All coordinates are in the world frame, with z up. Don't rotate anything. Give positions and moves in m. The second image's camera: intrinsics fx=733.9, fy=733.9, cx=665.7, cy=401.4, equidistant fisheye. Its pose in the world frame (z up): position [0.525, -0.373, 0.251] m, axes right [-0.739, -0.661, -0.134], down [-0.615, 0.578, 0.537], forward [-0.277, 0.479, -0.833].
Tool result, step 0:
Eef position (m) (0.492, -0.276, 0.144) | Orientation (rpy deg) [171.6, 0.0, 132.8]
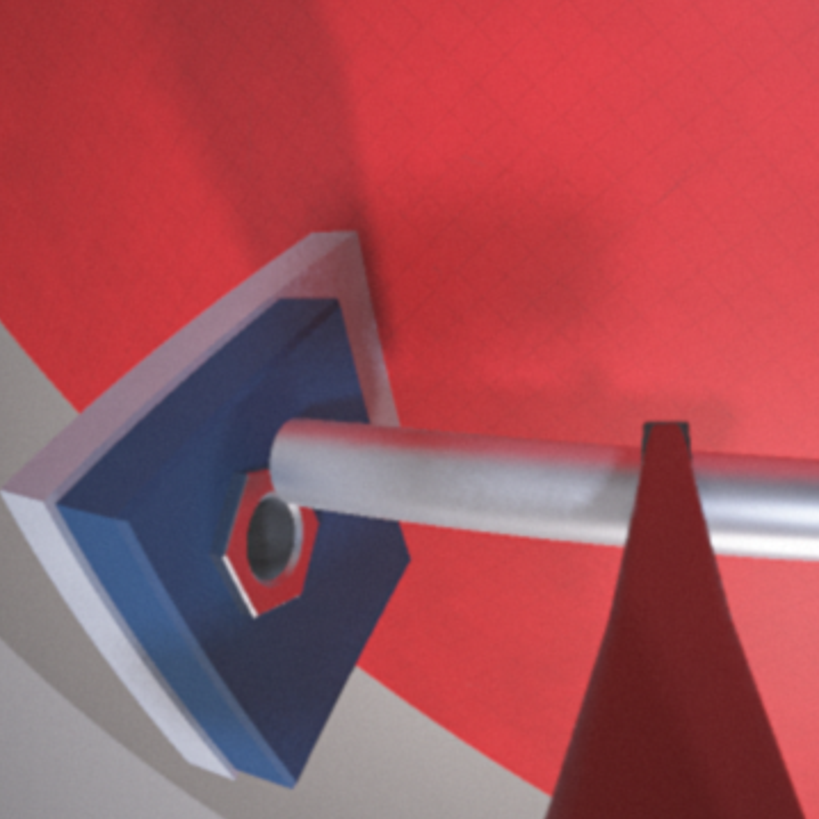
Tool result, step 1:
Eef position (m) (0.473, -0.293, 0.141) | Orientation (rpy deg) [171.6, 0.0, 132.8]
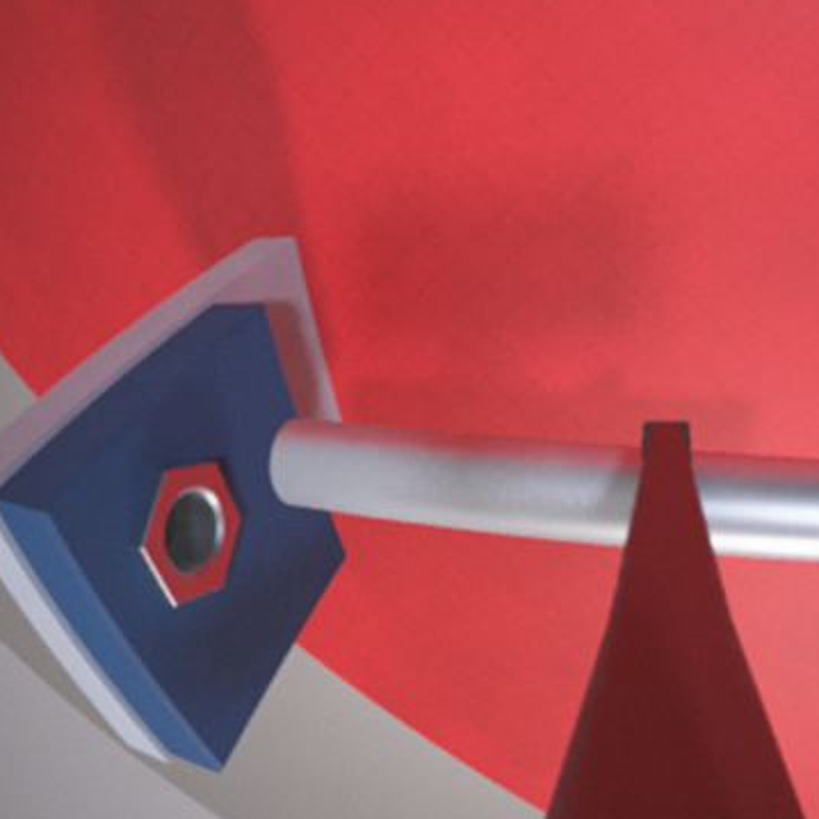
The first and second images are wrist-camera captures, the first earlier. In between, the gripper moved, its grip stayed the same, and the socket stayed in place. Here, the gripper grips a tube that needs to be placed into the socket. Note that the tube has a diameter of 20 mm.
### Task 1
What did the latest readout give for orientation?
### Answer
[171.6, 0.0, 132.8]
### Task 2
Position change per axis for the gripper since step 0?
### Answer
(-0.019, -0.017, -0.003)
